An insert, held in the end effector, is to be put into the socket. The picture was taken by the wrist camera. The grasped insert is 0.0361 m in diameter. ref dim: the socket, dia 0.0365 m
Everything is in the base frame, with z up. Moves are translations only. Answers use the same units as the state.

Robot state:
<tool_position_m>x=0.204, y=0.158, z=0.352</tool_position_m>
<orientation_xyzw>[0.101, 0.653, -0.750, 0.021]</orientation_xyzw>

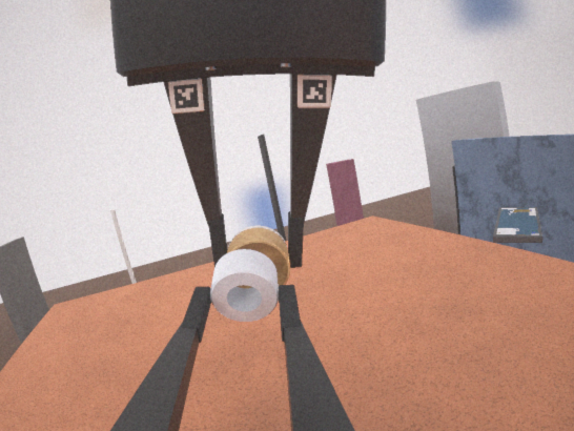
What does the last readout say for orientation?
[0.101, 0.653, -0.750, 0.021]
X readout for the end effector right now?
0.204
